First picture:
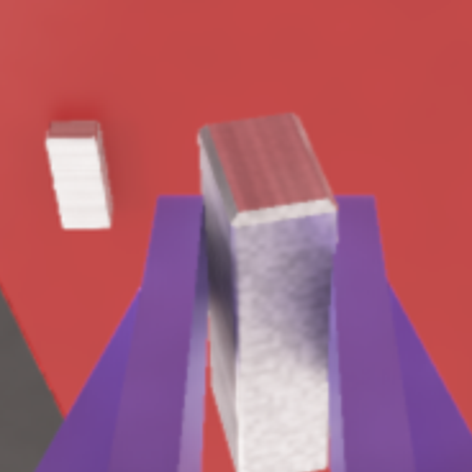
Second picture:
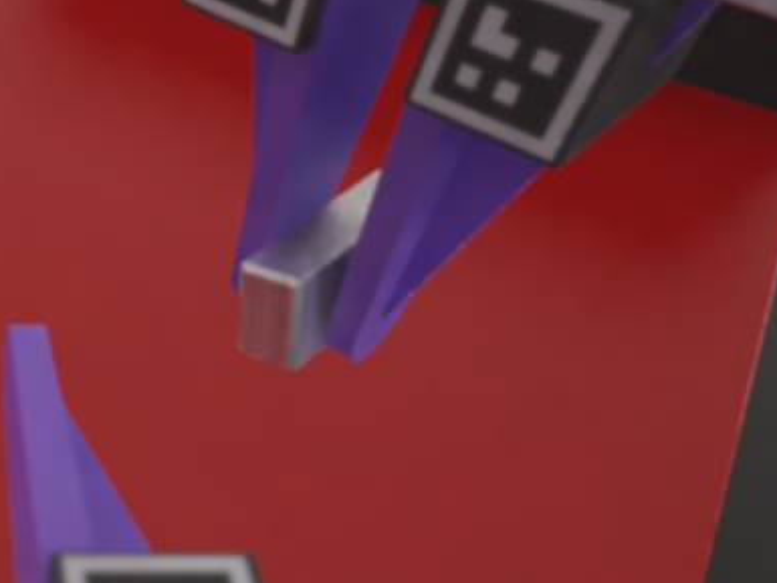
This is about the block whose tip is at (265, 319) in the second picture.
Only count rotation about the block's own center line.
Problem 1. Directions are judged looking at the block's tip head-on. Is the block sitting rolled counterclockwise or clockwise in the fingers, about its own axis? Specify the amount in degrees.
counterclockwise, 14°

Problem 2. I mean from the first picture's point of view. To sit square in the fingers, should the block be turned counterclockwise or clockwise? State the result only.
clockwise

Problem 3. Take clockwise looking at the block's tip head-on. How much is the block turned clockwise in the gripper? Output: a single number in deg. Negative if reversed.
-14

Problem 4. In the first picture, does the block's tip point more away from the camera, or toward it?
toward

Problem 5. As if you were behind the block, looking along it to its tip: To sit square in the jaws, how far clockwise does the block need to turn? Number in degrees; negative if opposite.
-14
